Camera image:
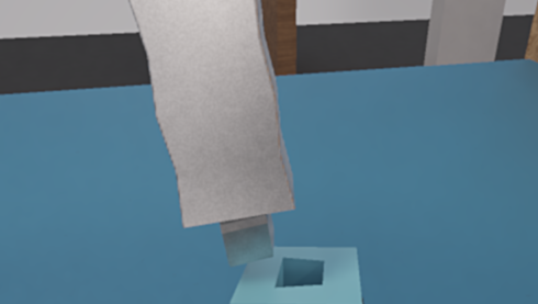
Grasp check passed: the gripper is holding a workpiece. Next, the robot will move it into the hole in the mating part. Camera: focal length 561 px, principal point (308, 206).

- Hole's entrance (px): (301, 271)
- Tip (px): (253, 248)
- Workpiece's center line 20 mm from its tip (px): (228, 125)
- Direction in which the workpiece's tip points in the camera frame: [0.16, 0.94, 0.31]
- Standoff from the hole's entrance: 3.7 mm
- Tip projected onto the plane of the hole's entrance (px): (254, 269)

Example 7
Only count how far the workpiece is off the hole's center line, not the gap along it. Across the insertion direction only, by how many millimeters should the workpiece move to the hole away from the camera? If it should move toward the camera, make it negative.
-1.3 mm

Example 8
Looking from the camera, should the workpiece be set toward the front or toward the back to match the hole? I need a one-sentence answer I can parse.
It should be set toward the front.

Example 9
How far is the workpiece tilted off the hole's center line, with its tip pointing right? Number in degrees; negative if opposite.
+9

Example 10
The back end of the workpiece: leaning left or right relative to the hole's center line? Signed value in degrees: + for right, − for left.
-9

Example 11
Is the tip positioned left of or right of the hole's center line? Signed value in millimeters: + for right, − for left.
-7.5

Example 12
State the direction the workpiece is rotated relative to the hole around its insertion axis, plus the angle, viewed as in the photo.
counterclockwise, 5°

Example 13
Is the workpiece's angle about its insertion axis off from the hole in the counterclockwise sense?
Yes.

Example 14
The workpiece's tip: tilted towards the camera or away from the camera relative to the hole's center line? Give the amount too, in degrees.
3° away

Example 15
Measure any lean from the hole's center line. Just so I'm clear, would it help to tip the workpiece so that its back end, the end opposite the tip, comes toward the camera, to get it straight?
No
